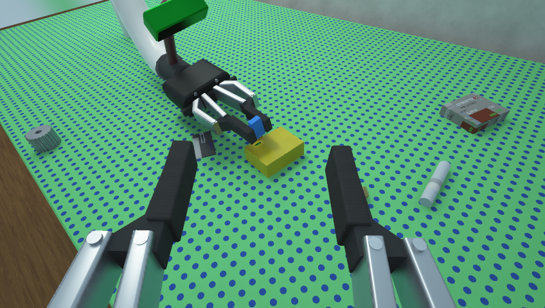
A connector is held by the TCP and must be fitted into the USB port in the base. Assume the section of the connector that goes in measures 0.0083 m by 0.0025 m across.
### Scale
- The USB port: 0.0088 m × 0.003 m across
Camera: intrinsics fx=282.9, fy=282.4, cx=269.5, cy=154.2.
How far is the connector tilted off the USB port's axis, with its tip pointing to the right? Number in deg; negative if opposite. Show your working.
Tip at (260, 139)
30 mm back along its center line: (254, 120)
If it were straight, that would be at (258, 118)
The difference has a component of 4.0 px to the left
At about 0.9 px/mm, that's 4.0 / 0.9 = 4.4 mm
Its upper end leans asin(4.4 / 30) = 8° that way, so its tip points to the right
So: +8
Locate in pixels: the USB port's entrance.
(258, 143)
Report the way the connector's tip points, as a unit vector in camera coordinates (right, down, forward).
[0.20, 0.63, 0.75]
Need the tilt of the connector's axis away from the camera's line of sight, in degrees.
45°
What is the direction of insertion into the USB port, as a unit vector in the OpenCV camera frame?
[0.06, 0.72, 0.69]
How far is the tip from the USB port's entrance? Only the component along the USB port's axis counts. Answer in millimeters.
6.3 mm
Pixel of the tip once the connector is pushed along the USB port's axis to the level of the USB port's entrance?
(261, 143)
